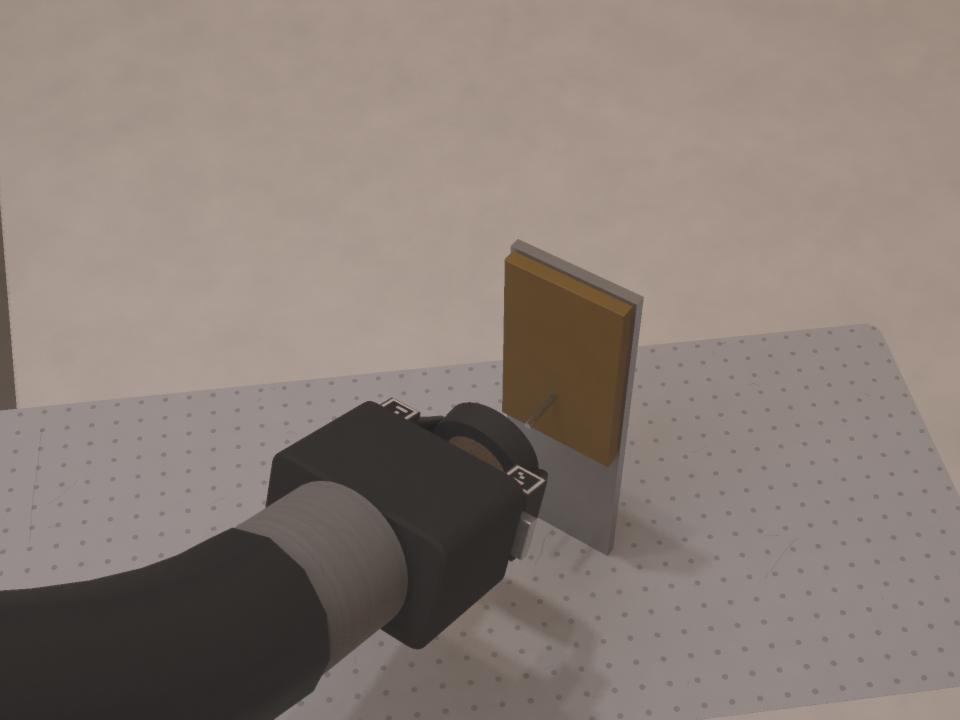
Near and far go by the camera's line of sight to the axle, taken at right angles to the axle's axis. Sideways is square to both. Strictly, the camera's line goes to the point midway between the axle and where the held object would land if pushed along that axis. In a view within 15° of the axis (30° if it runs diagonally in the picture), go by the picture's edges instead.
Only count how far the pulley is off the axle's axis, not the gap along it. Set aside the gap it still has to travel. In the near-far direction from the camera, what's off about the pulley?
It's too near the camera.

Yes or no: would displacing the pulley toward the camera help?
No

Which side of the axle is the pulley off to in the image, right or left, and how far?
Left, 6 mm

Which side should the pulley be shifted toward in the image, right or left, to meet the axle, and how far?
Right, 6 mm

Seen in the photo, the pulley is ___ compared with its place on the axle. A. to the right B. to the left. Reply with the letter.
B
